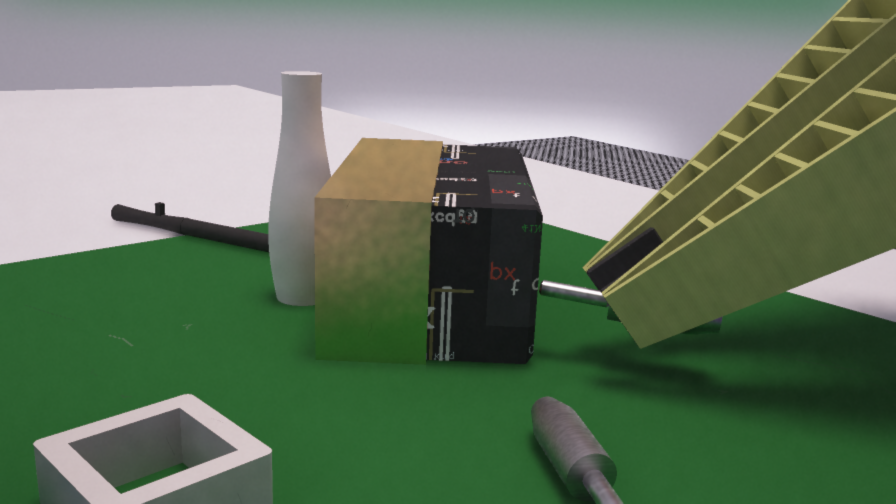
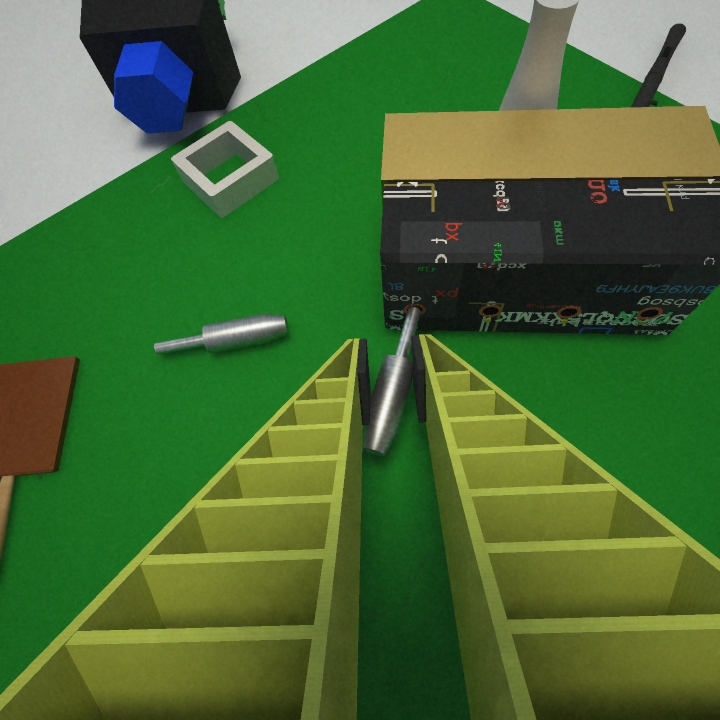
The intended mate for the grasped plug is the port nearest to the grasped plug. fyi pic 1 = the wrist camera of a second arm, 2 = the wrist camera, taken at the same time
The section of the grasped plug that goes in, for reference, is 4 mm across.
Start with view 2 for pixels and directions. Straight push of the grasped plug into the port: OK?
Not yet. Tilt the grasped plug's back end 13.4 degrees right and 3.8 degrees towards the camera, pivoting on its leading end. Move the grasped plug 2.8 mm away from the camera. Then push it straight in.
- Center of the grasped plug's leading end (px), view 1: (540, 287)
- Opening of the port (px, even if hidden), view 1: (534, 297)
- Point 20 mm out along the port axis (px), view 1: (611, 300)
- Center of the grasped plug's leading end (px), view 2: (415, 308)
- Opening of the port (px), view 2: (414, 309)
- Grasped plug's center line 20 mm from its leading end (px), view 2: (397, 368)
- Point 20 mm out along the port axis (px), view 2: (413, 368)
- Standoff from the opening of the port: 1.4 mm
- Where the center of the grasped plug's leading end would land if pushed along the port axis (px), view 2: (415, 305)
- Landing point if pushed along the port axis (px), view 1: (534, 287)

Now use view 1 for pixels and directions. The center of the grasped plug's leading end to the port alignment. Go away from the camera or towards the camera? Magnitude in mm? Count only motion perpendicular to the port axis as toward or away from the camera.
0.8 mm away

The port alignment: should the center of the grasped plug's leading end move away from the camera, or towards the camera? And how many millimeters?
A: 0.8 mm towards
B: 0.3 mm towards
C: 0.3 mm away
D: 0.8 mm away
D
